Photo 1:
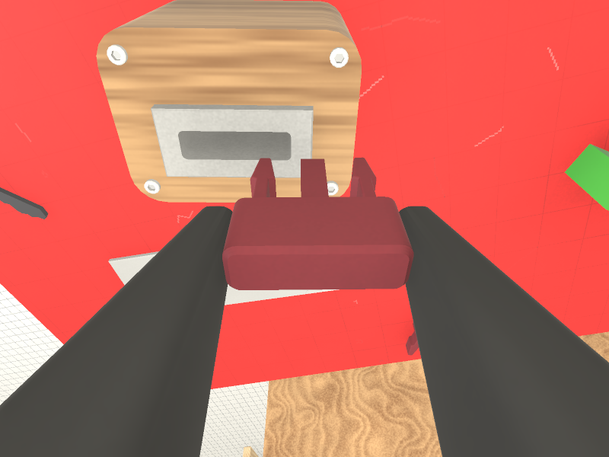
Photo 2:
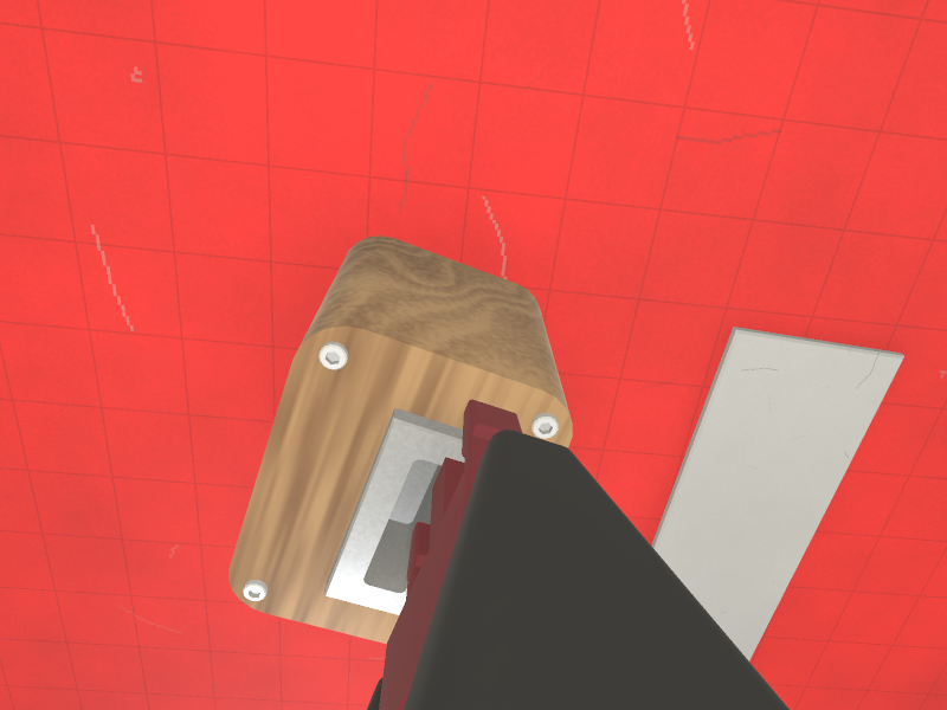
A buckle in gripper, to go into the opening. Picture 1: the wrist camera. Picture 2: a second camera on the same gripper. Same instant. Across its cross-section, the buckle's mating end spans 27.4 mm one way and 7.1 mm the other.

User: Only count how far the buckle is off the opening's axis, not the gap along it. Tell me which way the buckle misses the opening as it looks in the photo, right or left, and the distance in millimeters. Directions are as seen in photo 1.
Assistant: Right, 19.3 millimeters
